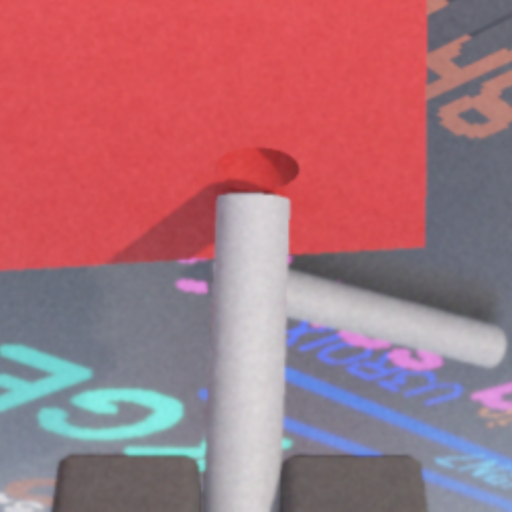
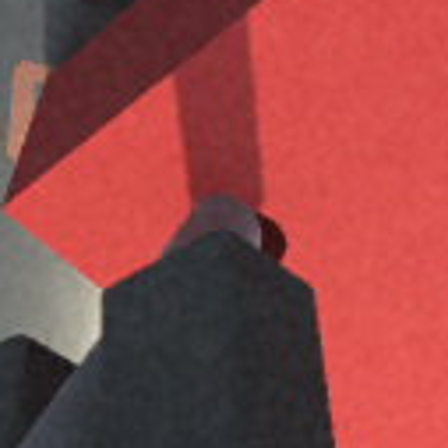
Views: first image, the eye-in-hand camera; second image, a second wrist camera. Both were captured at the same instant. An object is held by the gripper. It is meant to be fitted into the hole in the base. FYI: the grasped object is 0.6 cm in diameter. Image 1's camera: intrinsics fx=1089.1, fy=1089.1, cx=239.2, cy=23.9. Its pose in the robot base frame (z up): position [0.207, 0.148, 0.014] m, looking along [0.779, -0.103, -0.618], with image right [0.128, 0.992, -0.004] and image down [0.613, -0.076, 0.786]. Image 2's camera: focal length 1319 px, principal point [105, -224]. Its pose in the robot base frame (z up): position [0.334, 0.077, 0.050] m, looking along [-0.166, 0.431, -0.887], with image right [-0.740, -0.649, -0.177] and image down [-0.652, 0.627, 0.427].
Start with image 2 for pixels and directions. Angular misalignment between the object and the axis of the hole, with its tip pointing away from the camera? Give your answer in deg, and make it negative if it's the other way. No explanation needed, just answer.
+17
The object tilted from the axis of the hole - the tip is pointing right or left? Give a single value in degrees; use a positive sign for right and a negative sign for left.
+13
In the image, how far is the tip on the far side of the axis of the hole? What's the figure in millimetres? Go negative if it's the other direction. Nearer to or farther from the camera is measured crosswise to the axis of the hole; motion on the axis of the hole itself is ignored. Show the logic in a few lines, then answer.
Image 2: tip at [224, 229], hole at [244, 241]
Image 1: tip at [253, 199], hole at [256, 169]
Let g be the gap along the axis, d the offset away from image 2's camera, and s the offset to the right in image 2
s ≈ -1.7 mm
In image 2 it looks -0.6 mm out along the axis: 0.7 g + 0.71 d + 0.01 s = -0.6
In image 1 it looks 2.4 mm out along the axis: 0.86 g - 0.36 d - 0.36 s = 2.4
Solving: g = 1.2 mm, d = -2.0 mm
So: -2.0
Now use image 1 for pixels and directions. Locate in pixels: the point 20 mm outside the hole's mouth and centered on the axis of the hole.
[258, 419]
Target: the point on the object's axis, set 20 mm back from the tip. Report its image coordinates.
[243, 460]
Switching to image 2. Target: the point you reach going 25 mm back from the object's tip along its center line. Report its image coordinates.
[111, 403]
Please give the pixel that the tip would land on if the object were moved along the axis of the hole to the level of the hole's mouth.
[226, 218]
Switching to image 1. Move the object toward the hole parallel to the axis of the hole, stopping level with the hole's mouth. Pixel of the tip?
[253, 186]
